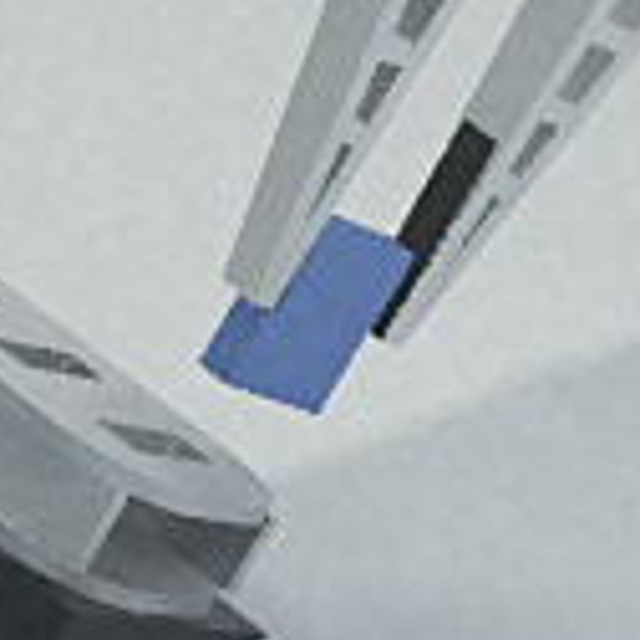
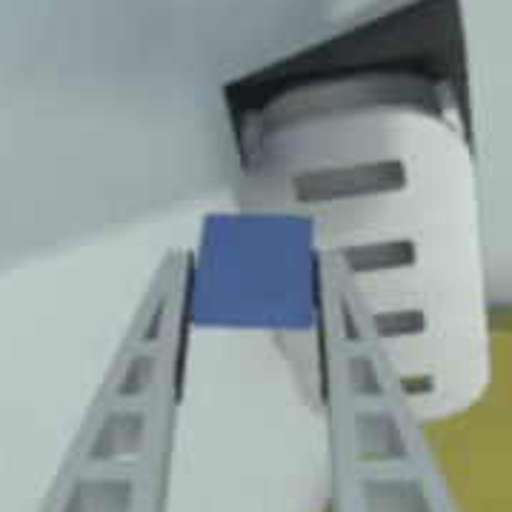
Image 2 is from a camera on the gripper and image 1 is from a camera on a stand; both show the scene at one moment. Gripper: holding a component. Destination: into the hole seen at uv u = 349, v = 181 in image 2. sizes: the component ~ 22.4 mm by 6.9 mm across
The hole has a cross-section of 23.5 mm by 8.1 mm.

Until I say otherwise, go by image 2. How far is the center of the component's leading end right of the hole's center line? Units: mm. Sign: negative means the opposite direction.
-18.9
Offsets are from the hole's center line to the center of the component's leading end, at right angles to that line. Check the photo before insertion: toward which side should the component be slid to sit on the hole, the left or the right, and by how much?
The right, 18.9 mm
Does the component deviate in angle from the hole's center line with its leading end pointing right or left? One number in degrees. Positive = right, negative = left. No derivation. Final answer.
0.0
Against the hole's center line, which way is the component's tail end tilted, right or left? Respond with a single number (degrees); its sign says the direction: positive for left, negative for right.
0.0
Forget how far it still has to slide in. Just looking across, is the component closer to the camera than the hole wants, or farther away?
farther away
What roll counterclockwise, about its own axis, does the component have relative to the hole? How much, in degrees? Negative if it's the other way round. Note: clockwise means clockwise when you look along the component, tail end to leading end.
-11.4
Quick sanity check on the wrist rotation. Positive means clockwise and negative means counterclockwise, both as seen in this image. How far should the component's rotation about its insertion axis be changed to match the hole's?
-11.4°
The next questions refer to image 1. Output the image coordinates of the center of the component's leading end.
(258, 389)
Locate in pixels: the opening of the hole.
(156, 442)
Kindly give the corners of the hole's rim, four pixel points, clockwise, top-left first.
(92, 418), (178, 434), (219, 465), (133, 450)
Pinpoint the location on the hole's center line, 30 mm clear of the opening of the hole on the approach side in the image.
(271, 249)
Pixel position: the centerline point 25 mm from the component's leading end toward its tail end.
(353, 231)
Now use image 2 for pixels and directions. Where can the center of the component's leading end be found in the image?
(258, 227)
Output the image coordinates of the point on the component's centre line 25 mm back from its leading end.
(252, 313)
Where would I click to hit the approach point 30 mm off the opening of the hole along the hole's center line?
(356, 277)
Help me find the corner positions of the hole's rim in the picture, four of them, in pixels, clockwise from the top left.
(291, 174), (403, 158), (407, 189), (298, 204)
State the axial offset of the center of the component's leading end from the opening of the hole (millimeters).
10.1 mm
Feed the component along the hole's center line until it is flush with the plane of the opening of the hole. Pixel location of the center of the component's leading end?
(260, 197)
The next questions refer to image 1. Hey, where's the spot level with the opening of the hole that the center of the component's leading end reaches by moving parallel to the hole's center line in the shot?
(220, 451)
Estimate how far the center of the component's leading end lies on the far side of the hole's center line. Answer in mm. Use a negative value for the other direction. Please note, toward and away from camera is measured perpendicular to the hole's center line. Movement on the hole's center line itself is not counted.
17.5
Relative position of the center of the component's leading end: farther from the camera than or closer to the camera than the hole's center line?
Farther
